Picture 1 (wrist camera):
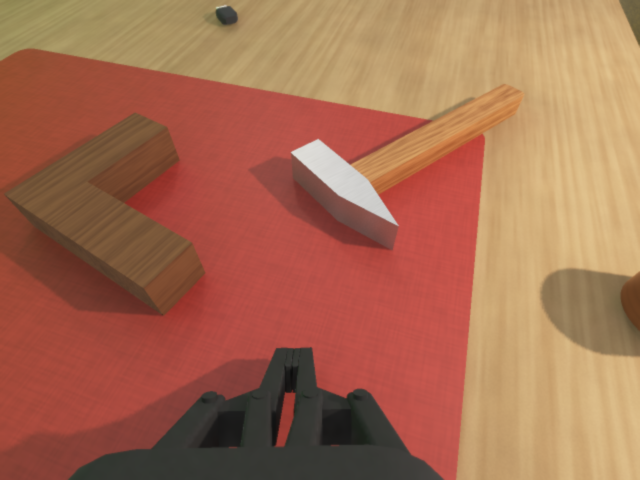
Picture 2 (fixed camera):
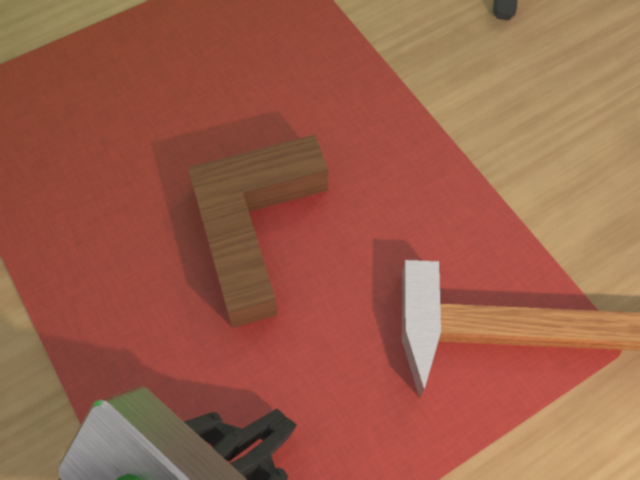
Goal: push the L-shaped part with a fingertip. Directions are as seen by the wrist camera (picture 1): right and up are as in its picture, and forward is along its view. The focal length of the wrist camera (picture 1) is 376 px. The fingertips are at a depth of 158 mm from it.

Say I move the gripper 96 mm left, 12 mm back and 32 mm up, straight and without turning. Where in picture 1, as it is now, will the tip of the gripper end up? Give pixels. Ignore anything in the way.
(46, 287)

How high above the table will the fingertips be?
41 mm

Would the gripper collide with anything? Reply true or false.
false

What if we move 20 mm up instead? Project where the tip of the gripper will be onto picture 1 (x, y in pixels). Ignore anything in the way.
(294, 312)

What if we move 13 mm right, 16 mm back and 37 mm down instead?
(325, 471)

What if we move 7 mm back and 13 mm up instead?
(293, 334)

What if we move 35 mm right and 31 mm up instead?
(377, 285)

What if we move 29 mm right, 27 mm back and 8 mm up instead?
(372, 363)
